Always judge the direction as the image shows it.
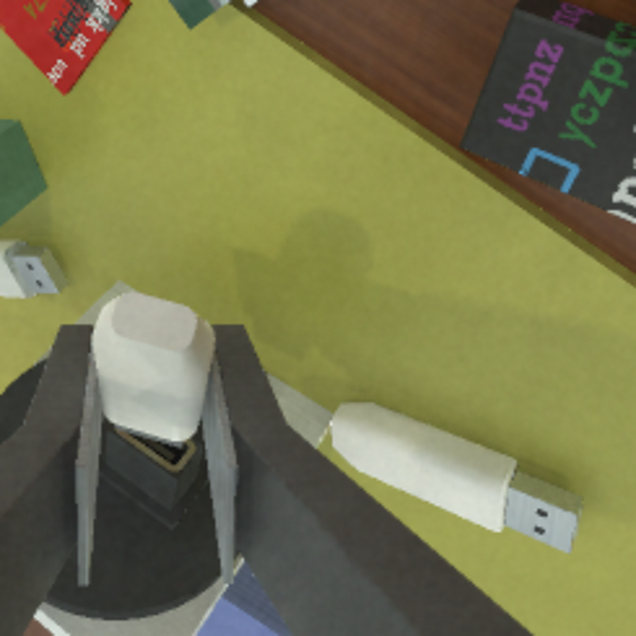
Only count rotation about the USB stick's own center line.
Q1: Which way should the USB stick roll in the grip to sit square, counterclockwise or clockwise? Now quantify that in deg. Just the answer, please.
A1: counterclockwise, 17 degrees
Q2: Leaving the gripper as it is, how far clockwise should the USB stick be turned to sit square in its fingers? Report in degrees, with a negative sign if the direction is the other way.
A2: -17
